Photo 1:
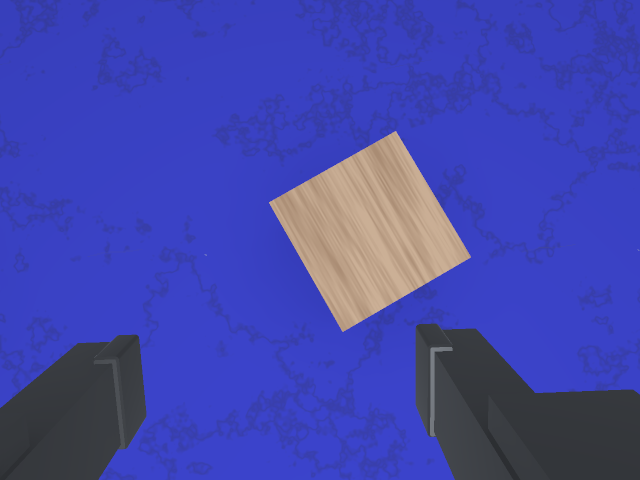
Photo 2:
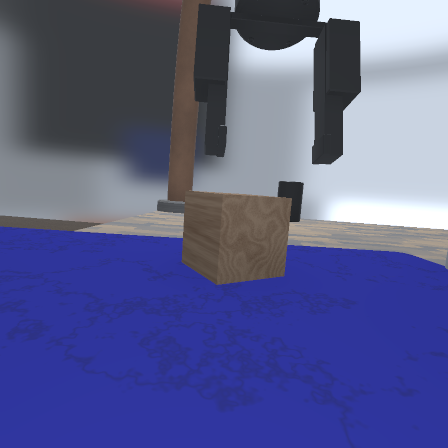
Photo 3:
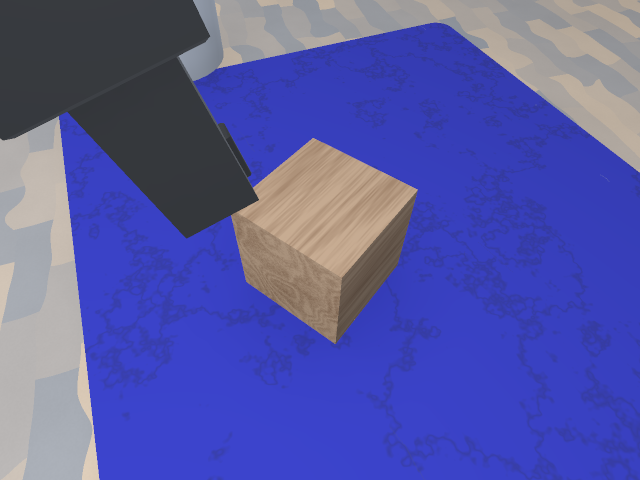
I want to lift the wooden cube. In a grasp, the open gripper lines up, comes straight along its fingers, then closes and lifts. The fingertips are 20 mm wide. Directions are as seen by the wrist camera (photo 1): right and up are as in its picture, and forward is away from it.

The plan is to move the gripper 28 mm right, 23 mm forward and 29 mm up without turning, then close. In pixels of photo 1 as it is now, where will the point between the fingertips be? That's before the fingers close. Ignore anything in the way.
[378, 255]

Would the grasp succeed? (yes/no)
no
